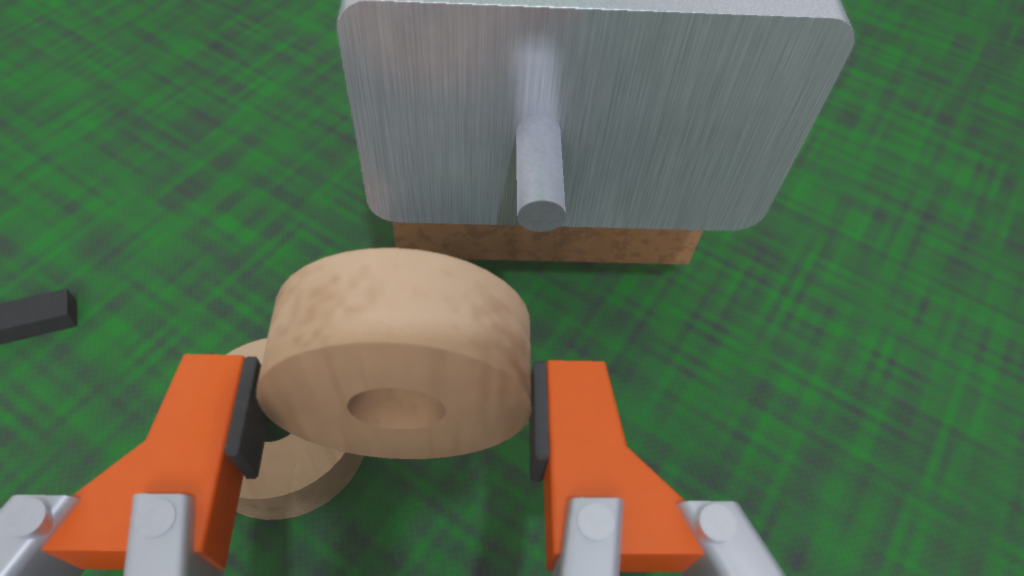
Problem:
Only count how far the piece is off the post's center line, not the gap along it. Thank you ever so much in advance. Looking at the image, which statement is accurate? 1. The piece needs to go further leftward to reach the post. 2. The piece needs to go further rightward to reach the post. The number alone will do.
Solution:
2

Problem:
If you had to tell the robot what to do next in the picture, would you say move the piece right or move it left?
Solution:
I'd say move it right.

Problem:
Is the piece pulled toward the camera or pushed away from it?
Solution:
pushed
